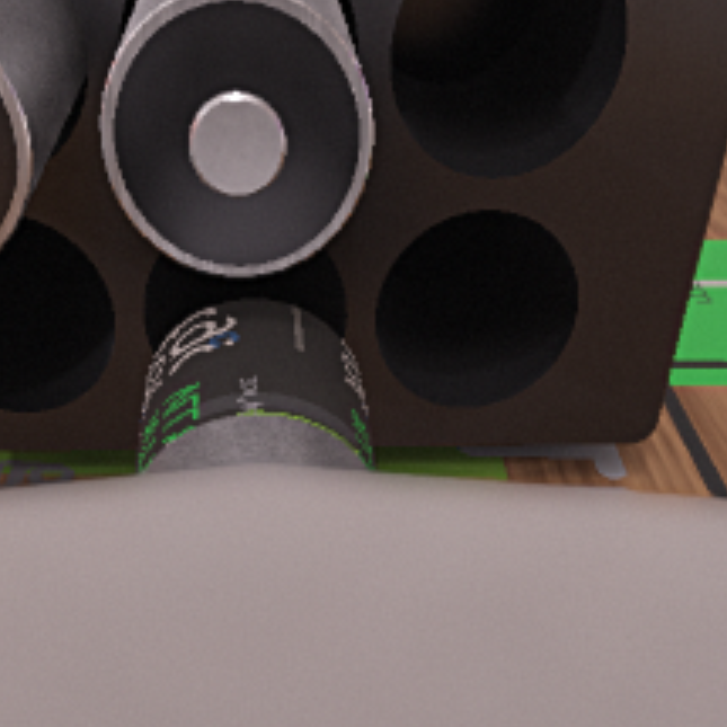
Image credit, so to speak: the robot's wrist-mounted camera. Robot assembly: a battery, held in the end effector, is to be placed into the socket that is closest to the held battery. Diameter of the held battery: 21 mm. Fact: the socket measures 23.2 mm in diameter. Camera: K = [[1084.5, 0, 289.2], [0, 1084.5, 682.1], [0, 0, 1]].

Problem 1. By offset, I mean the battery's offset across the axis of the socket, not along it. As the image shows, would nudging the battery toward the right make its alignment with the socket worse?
Yes
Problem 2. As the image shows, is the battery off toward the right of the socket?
Yes
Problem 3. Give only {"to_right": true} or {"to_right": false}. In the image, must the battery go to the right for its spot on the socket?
{"to_right": false}
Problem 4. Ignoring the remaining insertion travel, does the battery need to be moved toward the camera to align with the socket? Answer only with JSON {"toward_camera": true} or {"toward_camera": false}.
{"toward_camera": false}
